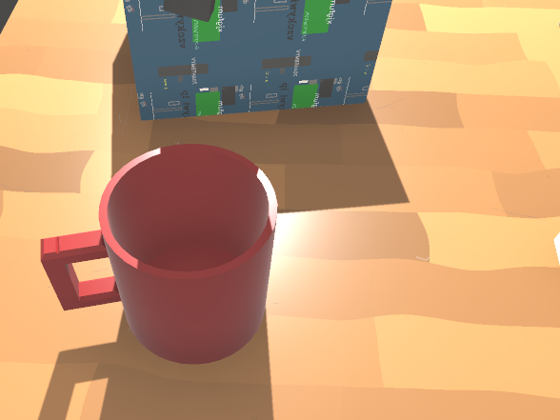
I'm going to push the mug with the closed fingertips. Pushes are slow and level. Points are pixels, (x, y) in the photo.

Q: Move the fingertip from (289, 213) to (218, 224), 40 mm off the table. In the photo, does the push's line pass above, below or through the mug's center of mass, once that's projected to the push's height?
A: Above it

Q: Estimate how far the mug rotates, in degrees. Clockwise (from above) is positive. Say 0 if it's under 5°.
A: -10
